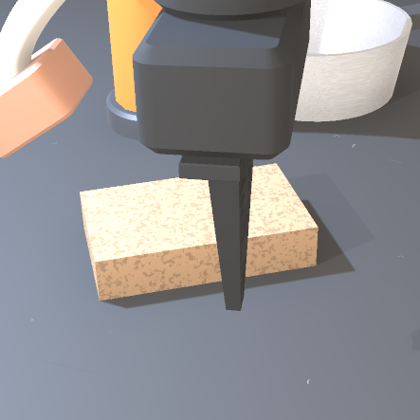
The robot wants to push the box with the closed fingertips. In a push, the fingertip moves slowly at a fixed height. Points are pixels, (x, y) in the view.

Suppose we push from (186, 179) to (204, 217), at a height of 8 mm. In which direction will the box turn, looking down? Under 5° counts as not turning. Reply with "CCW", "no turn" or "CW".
CW

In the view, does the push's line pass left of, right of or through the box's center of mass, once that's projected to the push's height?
Right of it

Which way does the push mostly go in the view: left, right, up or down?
down
